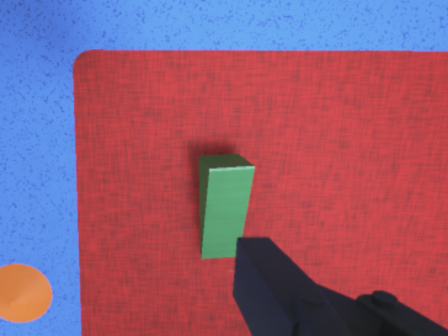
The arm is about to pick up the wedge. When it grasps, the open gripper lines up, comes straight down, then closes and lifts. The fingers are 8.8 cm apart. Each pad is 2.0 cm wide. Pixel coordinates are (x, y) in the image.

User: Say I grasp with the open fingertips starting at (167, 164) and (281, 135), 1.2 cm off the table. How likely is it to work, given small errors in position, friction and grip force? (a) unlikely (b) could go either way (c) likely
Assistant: b
